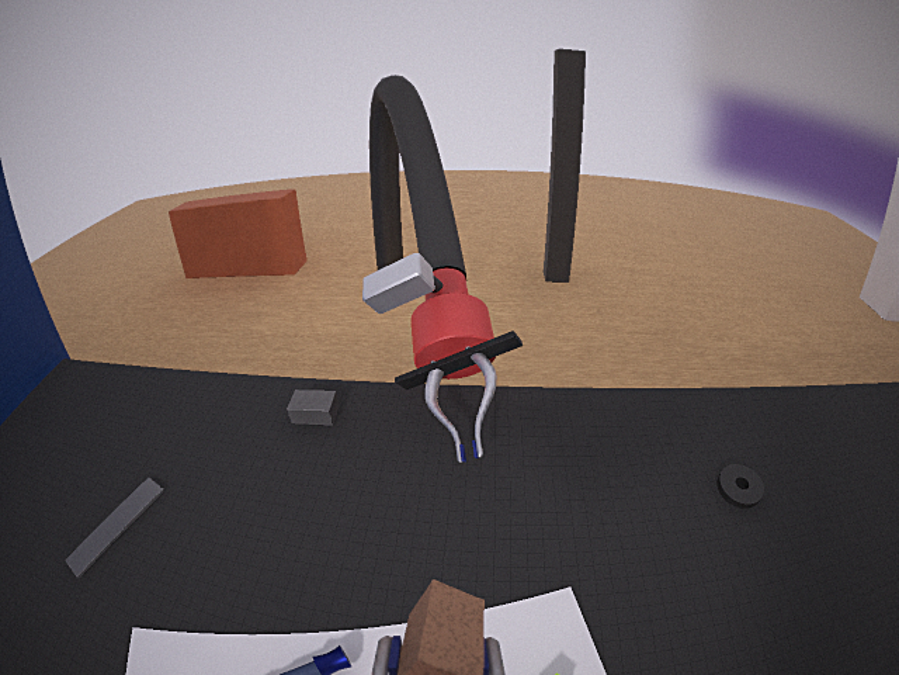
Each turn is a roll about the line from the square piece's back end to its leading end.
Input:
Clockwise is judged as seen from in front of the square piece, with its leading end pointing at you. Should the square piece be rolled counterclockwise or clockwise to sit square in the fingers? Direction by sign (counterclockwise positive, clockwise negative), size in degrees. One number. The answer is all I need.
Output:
-26
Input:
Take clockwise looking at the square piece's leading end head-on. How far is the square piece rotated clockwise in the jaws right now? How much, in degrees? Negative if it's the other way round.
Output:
-26
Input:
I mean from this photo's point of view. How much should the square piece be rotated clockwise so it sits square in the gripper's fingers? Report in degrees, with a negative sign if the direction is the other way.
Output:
-26
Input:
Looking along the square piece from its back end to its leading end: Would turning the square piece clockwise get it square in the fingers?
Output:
No
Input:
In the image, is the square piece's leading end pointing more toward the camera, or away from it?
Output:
Away
